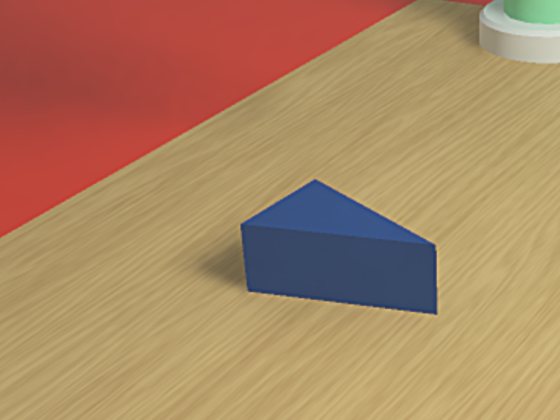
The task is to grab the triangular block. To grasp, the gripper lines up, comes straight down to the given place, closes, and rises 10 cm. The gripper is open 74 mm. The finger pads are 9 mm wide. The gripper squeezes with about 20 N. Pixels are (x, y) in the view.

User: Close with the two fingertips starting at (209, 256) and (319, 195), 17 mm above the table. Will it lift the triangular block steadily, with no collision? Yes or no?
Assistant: No
